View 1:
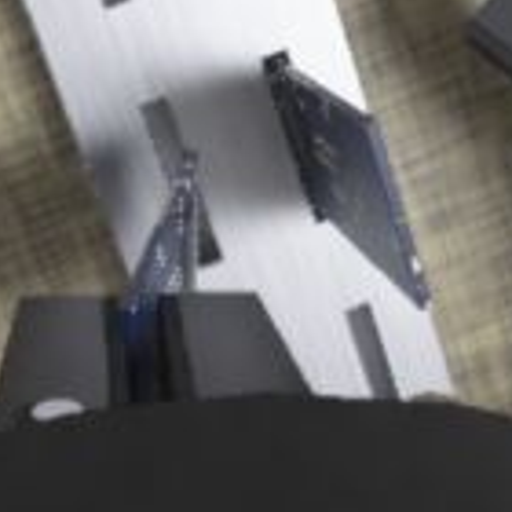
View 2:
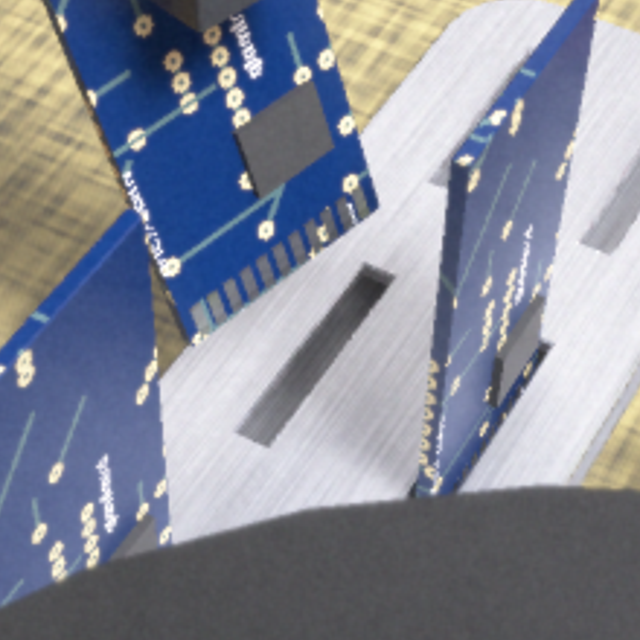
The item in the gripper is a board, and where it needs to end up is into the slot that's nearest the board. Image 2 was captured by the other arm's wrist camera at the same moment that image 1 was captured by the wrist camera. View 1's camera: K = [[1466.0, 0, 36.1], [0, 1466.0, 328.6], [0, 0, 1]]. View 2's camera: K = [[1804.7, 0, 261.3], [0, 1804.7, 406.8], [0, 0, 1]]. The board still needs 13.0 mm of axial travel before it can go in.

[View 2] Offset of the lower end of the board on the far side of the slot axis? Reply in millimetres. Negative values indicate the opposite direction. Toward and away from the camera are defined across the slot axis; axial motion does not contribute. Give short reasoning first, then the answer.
View 2: tip at [284, 274], slot at [317, 351]
View 1: tip at [192, 233], slot at [183, 185]
Let g be the gap along the axis, d the offset away from view 2's camera, and s the offset to the right in view 2
s ≈ -3.4 mm
In view 2 it looks 7.2 mm out along the axis: 0.65 g + 0.76 d + 0.01 s = 7.2
In view 1 it looks 6.0 mm out along the axis: 0.29 g - 0.93 d - 0.22 s = 6.0
Solving: g = 13.0 mm, d = -1.6 mm
So: -1.6
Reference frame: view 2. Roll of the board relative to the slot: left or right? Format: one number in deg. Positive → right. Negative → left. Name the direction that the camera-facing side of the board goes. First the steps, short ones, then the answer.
Across its tip, its midline runs from [188, 345] to [375, 206]
Matched to the slot, that would run from [218, 356] to [345, 197]
So it's rolled about 19° left
So: -19
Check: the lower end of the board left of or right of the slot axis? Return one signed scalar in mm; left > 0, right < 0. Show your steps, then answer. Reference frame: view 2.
Tip at [284, 274], slot at [317, 351]
Gap along the axis ≈ 13.0 mm
Pushed straight in, it lands at [283, 362]
Its miss has a component of 33.9 px left
Scale that way ≈ 9.95 px/mm
Offset = 33.9 / 9.95 = 3.4 mm
So: 3.4
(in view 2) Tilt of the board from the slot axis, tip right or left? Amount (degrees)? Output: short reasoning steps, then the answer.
Tip at [284, 274]
20 mm back along its center line: [222, 99]
If it were straight, that would be at [285, 115]
The difference has a component of 64.2 px left
At about 11.52 px/mm, that's 64.2 / 11.52 = 5.6 mm
Its tail end leans asin(5.6 / 20) = 16° that way, so its tip points right
So: 16° right
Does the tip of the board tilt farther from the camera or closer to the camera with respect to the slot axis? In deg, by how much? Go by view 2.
9° closer
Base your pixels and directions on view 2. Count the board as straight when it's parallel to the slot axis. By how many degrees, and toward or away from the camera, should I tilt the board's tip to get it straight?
9 degrees, away from the camera.
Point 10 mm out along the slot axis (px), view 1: [195, 202]
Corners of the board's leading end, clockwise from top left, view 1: [186, 149], [198, 150], [197, 313], [186, 313]
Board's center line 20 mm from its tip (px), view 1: [170, 293]
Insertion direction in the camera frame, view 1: [-0.08, -0.32, 0.94]
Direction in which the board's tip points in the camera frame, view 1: [0.22, -0.42, 0.88]
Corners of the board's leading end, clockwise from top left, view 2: [183, 342], [370, 203], [381, 209], [193, 348]
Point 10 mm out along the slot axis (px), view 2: [319, 283]
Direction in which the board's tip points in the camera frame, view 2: [0.28, 0.72, 0.64]
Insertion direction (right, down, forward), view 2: [0.01, 0.62, 0.78]
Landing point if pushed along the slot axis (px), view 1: [175, 210]
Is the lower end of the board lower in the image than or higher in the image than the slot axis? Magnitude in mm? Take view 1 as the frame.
3.7 mm lower
